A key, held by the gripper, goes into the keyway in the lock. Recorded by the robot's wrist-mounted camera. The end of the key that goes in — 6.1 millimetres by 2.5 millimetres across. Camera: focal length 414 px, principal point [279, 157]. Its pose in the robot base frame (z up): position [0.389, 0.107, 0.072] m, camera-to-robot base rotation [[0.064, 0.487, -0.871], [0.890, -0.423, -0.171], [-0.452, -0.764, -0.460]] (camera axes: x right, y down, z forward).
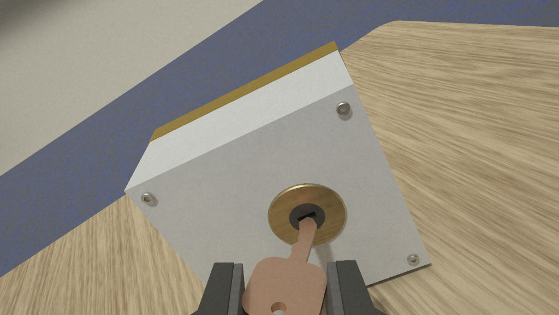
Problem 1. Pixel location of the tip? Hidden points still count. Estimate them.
[309, 220]
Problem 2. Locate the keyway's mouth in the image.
[307, 217]
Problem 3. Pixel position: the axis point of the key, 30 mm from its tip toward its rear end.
[285, 293]
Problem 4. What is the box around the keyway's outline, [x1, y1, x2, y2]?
[296, 211, 317, 224]
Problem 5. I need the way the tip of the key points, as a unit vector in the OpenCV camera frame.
[0.28, -0.54, 0.79]
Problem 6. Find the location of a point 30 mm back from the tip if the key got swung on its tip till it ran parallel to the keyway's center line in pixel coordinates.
[318, 292]
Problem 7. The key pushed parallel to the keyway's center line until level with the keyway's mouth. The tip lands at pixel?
[309, 216]
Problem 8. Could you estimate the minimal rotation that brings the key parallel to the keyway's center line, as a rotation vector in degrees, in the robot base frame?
[0, 4, 17]
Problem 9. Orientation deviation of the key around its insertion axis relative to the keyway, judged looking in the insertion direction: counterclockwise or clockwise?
clockwise
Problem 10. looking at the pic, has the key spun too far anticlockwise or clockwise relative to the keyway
clockwise
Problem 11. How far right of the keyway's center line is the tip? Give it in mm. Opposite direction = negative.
1
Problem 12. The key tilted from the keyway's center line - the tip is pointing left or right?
right
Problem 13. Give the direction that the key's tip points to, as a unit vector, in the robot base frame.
[-0.94, 0.34, -0.07]
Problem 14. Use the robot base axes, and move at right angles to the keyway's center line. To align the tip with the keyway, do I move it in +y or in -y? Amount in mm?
-y, 1 mm
